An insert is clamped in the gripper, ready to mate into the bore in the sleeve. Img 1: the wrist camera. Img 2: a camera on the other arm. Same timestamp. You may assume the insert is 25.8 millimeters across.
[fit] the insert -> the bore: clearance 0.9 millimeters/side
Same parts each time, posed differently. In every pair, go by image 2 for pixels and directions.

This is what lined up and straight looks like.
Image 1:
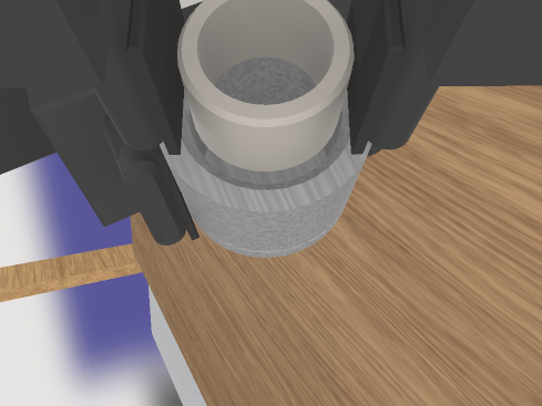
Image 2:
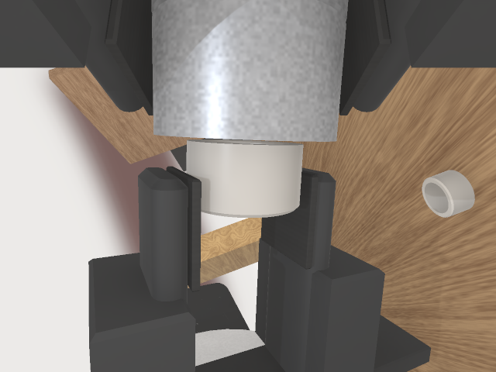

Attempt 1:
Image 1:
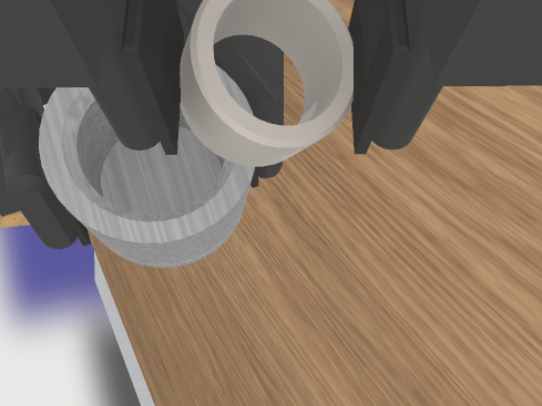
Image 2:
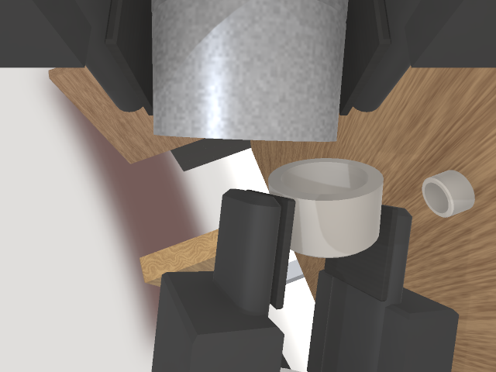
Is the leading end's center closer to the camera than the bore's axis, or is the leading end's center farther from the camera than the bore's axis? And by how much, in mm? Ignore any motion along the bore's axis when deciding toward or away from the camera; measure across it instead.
3.7 mm farther

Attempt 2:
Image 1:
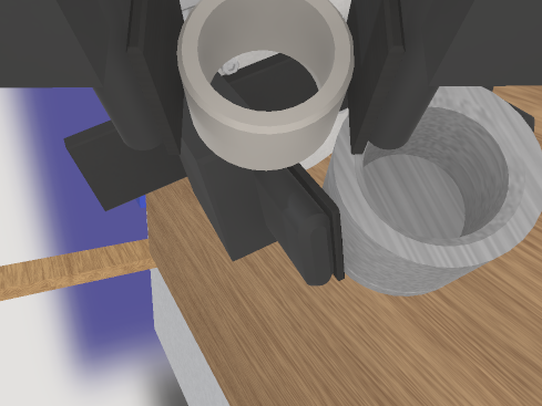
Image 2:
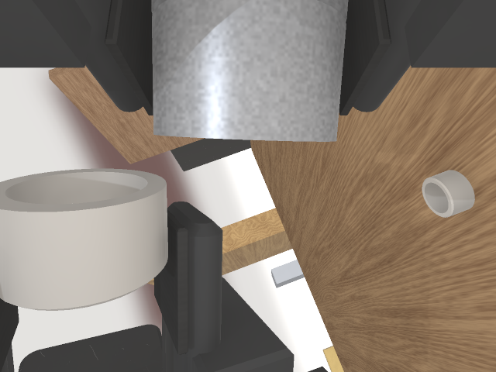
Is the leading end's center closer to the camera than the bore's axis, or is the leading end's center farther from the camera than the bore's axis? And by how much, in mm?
16.1 mm closer

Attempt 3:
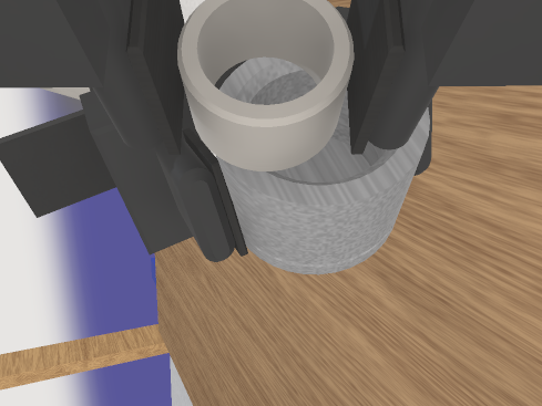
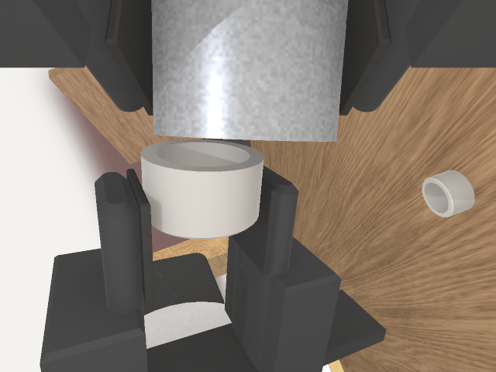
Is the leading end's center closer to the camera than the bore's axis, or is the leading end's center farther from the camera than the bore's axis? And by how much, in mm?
2.7 mm closer

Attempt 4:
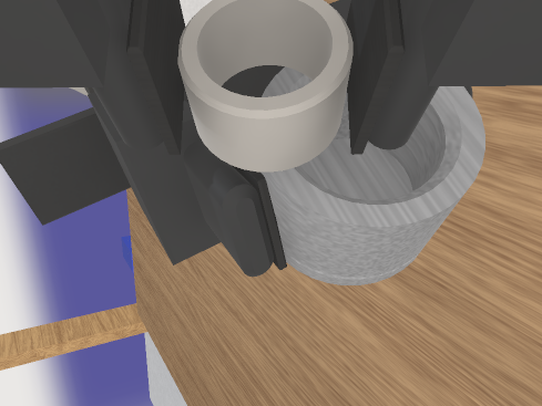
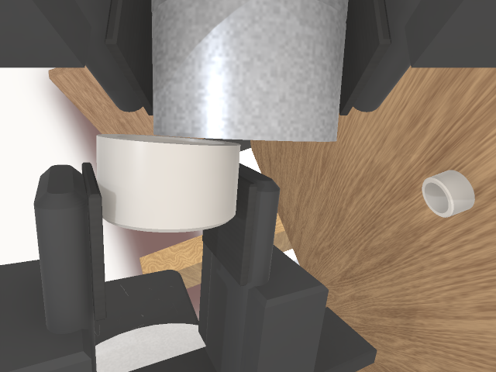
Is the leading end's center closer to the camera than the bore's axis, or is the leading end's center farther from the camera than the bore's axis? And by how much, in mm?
9.7 mm closer

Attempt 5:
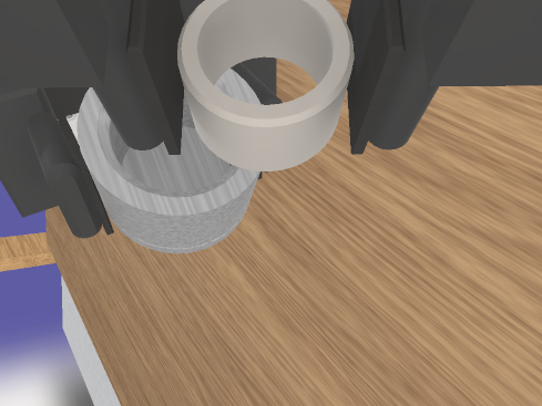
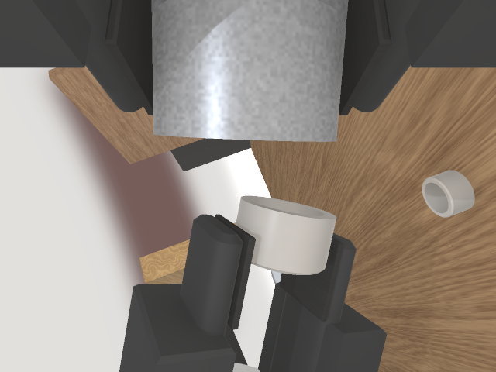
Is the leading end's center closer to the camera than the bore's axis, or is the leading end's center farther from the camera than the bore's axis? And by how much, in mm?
12.2 mm farther
